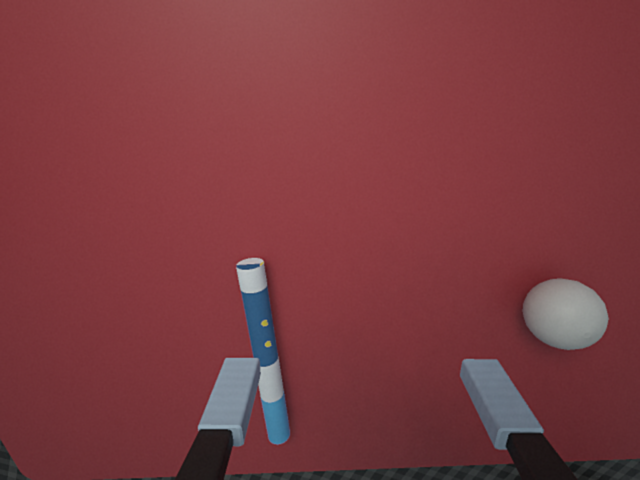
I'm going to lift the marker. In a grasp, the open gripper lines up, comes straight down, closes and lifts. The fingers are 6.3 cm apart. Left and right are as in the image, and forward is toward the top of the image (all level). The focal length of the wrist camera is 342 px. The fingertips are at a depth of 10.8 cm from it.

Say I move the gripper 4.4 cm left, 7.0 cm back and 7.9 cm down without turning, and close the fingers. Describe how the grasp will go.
The fingers miss it, and close on air.

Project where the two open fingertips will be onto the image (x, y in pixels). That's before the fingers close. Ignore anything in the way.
(219, 362) and (322, 362)
